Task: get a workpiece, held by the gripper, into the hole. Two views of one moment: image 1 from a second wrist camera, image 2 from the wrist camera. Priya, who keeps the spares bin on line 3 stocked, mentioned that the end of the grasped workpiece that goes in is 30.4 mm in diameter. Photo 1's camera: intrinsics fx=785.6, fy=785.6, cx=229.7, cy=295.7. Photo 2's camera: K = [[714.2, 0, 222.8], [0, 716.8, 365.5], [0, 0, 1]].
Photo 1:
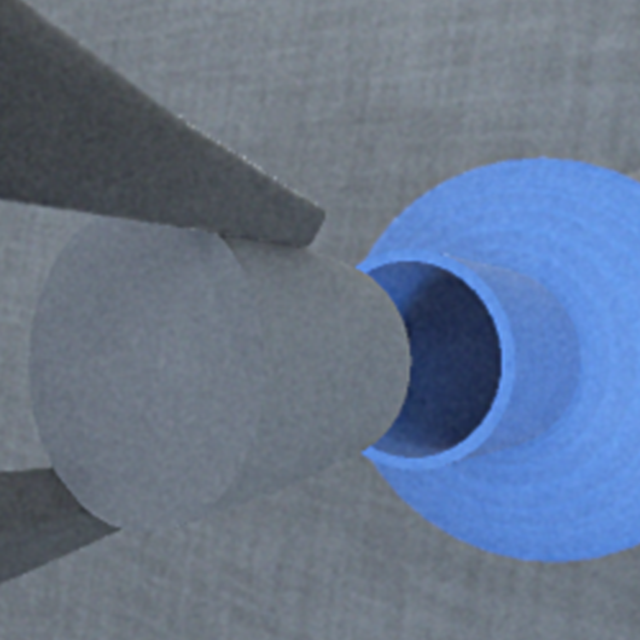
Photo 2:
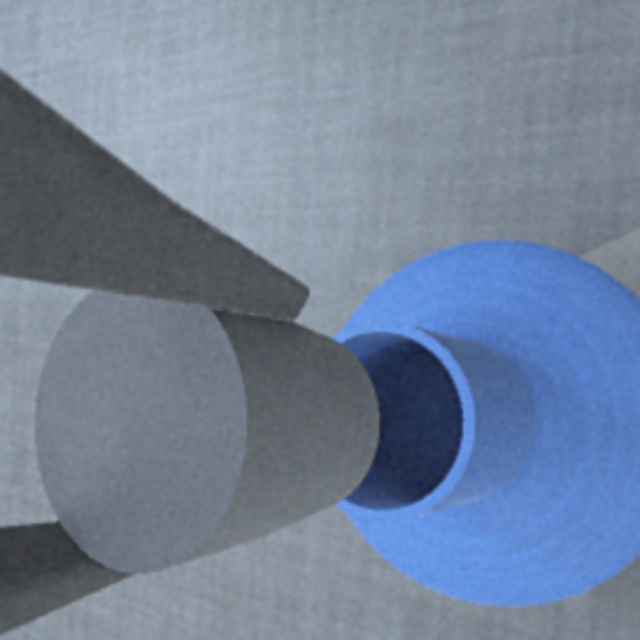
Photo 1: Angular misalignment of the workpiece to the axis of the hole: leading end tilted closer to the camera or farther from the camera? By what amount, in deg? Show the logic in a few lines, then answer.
If it were straight, the workpiece would be seen about 32° from end-on
It's seen about 32° from end-on
Its rear end leans 32 - 32 = 0°
Answer: 0°
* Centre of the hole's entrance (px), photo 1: (404, 358)
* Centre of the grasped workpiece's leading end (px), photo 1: (317, 359)
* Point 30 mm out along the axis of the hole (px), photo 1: (299, 360)
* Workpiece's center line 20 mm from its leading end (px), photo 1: (222, 361)
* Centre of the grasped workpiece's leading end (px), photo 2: (296, 421)
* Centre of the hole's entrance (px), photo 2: (375, 420)
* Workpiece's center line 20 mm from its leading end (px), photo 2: (210, 421)
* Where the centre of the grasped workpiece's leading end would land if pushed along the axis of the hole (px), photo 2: (375, 420)
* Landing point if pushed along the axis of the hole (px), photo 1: (404, 358)
